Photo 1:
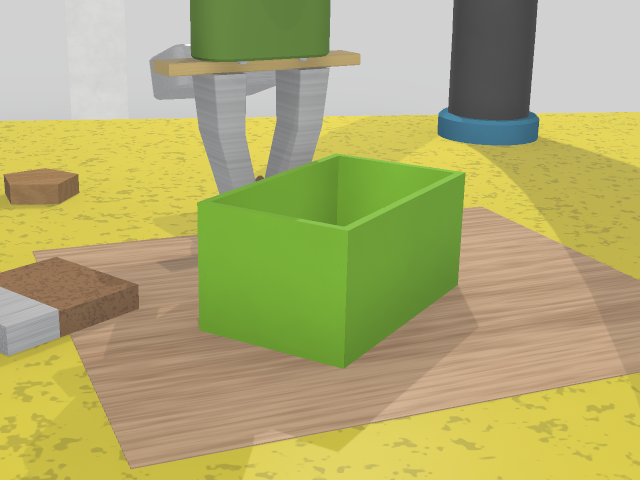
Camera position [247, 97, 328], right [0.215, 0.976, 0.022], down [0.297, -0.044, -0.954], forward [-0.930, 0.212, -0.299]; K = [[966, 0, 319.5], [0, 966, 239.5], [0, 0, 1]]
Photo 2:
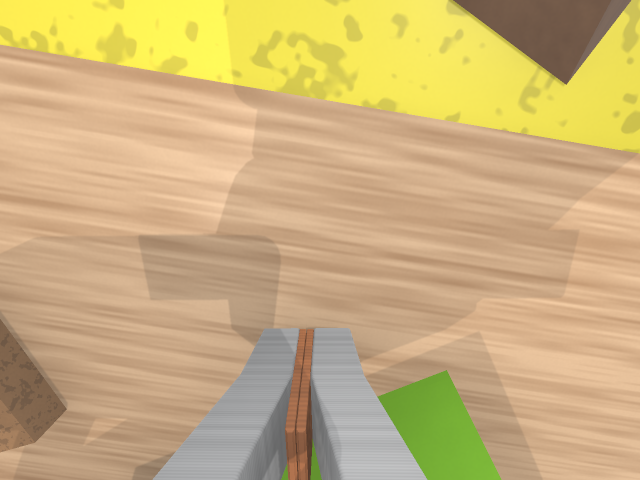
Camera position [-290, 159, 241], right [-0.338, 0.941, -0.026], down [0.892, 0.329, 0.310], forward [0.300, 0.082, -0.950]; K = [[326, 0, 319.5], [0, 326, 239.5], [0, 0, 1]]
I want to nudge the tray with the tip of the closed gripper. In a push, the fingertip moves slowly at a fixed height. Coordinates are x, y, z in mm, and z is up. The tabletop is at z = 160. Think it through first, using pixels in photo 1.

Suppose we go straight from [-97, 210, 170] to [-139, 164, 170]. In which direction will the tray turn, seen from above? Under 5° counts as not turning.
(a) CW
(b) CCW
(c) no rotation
Center of mass: [338, 258]
Path: [400, 346] to [272, 314]
Looking along the push, its line passes 48 mm left of the center of mass.
Pushing on the left turns it clockwise.
Answer: a
